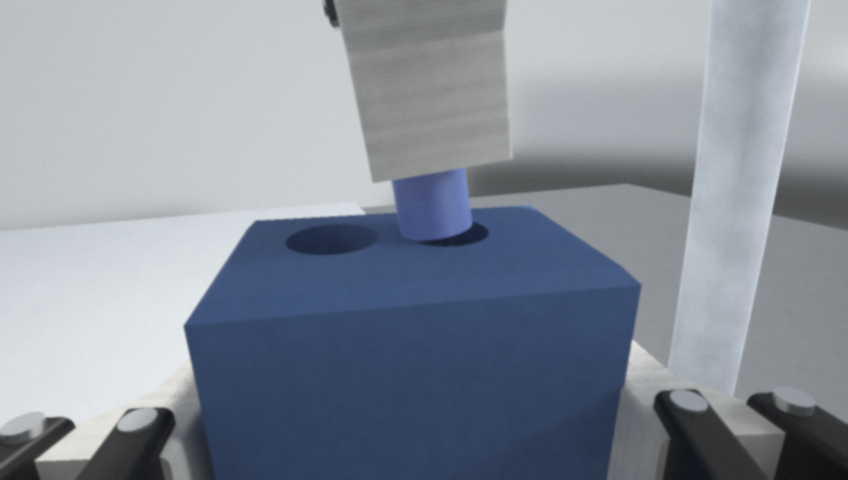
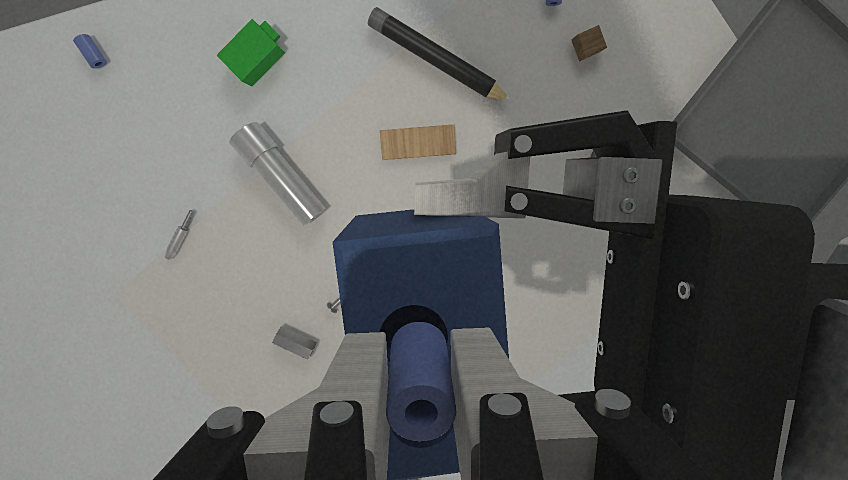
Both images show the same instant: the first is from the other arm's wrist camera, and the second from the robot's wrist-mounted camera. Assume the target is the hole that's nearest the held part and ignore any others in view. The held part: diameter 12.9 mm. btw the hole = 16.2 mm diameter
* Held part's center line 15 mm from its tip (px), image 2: (420, 386)
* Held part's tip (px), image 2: (418, 346)
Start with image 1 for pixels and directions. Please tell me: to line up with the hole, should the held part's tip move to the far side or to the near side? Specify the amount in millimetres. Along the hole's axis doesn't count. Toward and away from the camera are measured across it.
1.3 mm to the far side
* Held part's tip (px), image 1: (436, 227)
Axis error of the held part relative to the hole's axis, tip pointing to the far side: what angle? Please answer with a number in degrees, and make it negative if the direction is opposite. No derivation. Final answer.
-1
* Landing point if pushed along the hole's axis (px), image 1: (436, 233)
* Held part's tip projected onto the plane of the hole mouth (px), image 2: (418, 344)
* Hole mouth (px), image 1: (444, 231)
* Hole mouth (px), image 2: (413, 338)
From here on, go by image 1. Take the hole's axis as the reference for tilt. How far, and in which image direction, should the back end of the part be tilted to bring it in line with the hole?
9° to the right
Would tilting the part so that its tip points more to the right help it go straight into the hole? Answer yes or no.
no
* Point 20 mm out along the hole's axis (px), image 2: (417, 378)
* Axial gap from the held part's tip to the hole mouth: 1.1 mm
